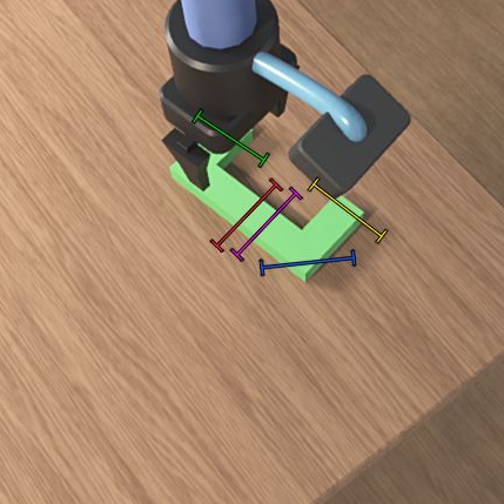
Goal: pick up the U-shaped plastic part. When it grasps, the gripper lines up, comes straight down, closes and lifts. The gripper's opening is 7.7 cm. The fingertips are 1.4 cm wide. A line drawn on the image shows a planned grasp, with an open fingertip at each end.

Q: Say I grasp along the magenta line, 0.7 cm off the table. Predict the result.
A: It's held firmly, and lifts cleanly.
